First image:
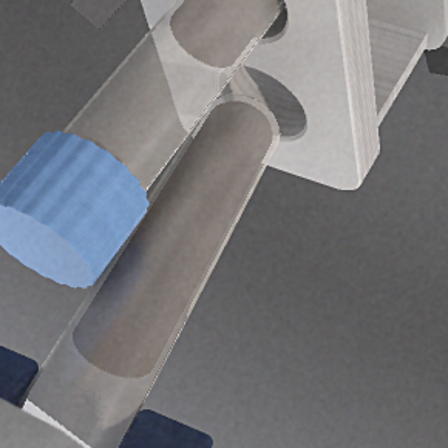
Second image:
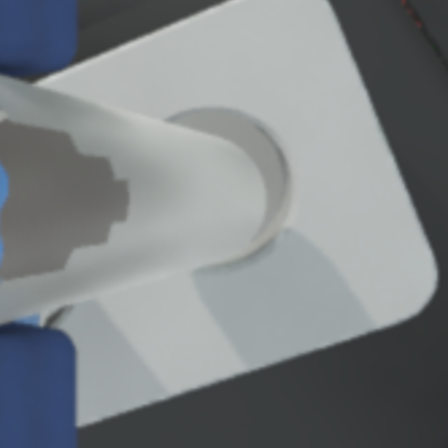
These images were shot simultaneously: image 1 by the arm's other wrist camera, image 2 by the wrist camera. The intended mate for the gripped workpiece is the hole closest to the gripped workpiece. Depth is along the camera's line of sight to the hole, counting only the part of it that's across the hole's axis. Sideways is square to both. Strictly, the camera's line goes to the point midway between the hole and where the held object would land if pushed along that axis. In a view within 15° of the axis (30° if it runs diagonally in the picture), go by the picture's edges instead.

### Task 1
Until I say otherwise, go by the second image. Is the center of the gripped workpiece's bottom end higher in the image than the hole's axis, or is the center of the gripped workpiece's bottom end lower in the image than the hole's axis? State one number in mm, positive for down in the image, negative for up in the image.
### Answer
0.3
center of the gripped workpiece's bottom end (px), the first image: x=244, y=122
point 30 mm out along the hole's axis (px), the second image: x=237, y=232
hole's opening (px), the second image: x=209, y=191
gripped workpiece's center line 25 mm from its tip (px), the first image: x=182, y=229
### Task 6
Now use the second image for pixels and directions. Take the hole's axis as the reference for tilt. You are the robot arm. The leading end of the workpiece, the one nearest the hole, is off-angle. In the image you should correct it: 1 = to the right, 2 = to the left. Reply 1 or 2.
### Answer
2
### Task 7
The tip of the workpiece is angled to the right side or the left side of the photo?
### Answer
It is angled to the right side.
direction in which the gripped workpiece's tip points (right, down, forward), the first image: [0.21, -0.61, 0.76]
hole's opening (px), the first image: x=260, y=104
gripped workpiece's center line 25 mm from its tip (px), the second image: x=134, y=199
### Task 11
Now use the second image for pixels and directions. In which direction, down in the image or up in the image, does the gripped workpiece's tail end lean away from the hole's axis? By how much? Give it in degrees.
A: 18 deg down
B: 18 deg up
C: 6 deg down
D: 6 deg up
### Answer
D
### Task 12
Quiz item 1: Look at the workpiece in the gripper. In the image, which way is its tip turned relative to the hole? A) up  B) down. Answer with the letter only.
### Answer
B
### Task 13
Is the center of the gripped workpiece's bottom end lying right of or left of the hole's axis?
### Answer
left
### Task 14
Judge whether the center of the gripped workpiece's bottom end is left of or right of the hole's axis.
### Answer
left
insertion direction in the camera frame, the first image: [0.40, -0.71, 0.58]
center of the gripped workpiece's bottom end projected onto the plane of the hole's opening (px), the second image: x=196, y=194
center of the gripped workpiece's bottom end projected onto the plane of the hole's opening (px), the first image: x=260, y=99
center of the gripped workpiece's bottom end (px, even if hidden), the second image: x=199, y=199
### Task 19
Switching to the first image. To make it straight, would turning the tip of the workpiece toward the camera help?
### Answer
Yes
